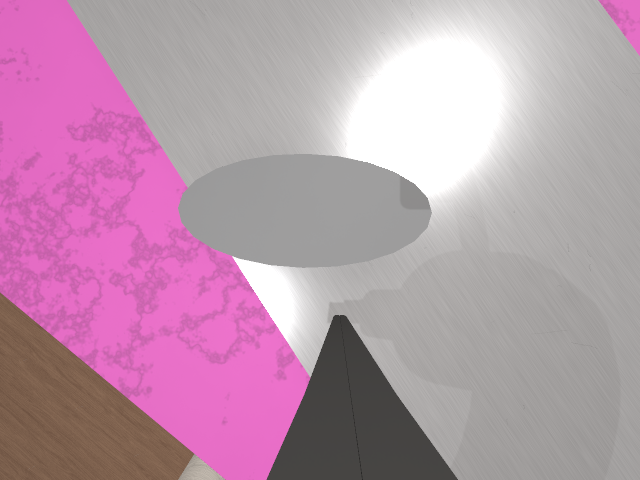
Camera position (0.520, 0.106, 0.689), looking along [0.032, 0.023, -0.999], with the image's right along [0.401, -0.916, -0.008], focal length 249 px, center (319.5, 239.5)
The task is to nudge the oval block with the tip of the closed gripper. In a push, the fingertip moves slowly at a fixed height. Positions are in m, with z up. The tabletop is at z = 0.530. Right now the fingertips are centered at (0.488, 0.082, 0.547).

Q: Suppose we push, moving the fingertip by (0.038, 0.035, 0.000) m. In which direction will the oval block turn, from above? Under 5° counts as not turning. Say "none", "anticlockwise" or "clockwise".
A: none

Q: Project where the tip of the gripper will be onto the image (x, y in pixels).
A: (310, 232)

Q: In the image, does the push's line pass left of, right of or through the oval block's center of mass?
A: Through it
